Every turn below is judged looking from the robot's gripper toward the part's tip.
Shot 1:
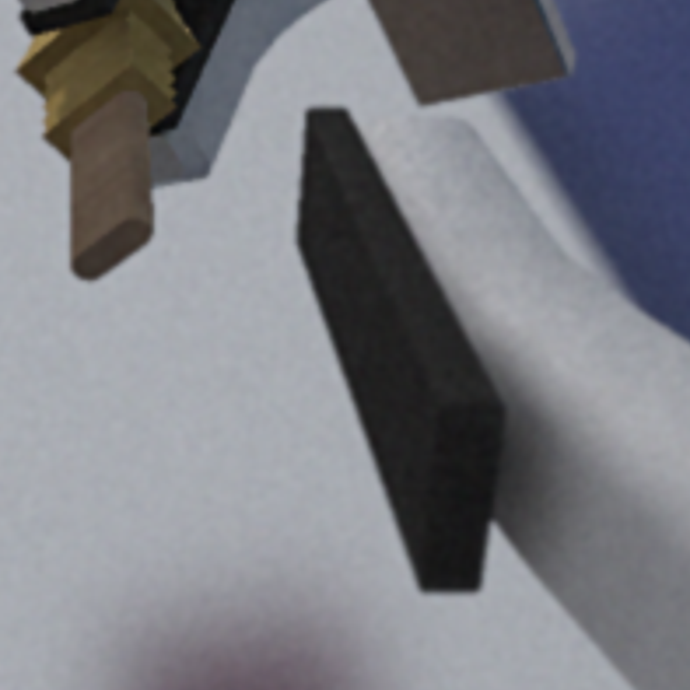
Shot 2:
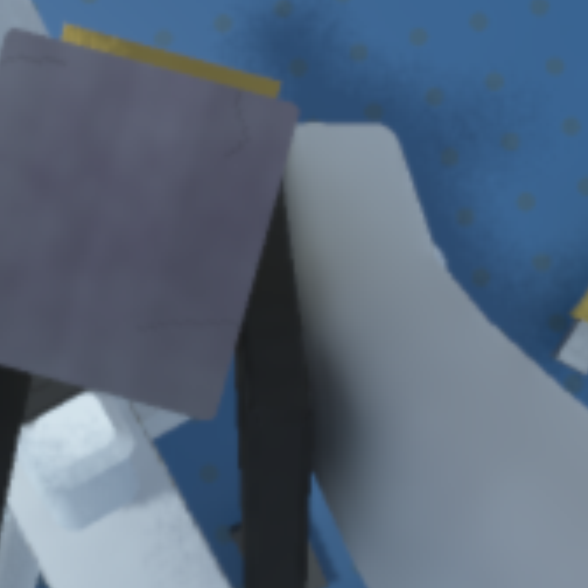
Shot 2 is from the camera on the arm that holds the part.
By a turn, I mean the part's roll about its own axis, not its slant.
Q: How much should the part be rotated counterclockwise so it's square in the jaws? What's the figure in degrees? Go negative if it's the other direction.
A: 15

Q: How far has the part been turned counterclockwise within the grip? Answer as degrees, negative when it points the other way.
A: -15

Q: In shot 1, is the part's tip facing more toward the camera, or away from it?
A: Toward
